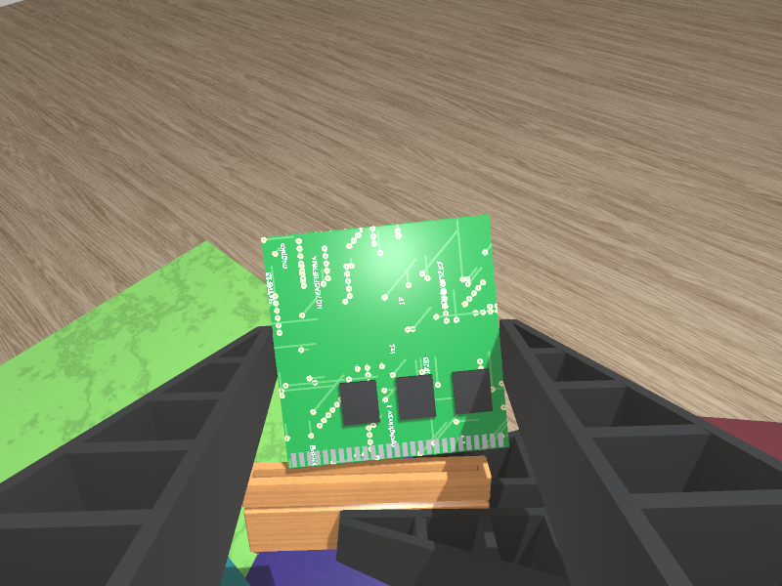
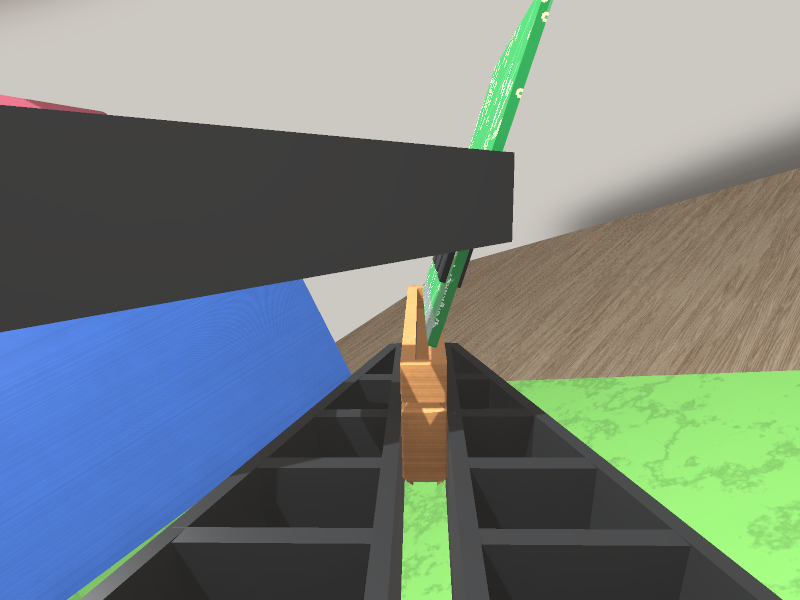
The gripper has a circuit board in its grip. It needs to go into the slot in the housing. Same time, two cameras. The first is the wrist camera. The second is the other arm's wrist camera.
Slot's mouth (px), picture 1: (365, 470)
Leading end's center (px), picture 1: (398, 457)
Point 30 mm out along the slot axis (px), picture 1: (360, 367)
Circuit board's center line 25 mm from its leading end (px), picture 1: (388, 359)
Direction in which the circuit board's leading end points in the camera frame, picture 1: [0.10, 0.99, 0.07]
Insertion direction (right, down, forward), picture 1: [0.02, 0.92, 0.38]
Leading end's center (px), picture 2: (427, 312)
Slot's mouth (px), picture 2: (422, 315)
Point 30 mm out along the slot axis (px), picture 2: (421, 180)
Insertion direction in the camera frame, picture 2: [0.02, 0.97, 0.24]
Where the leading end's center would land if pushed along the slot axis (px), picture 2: (427, 326)
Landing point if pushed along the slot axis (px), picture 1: (398, 466)
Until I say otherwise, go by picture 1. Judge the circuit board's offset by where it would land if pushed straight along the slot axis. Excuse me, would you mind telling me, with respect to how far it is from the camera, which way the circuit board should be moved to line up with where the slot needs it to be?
Nearer the camera
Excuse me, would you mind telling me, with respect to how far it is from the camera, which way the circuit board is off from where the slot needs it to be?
Too far from the camera
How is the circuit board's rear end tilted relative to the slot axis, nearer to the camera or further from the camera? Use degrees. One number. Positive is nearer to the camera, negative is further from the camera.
-19
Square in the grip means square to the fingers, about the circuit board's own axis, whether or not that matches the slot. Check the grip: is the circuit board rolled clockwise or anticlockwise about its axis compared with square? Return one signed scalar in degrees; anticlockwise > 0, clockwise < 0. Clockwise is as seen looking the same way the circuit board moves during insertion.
-1
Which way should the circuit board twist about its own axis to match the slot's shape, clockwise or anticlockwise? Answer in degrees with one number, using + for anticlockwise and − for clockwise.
0
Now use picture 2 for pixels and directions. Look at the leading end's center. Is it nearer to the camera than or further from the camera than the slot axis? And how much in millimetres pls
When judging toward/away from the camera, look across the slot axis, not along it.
8.4 mm nearer
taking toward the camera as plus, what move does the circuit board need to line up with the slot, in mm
-8.4 mm
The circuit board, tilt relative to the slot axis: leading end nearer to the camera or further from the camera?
Nearer
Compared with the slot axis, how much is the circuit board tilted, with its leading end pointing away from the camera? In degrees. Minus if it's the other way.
-5
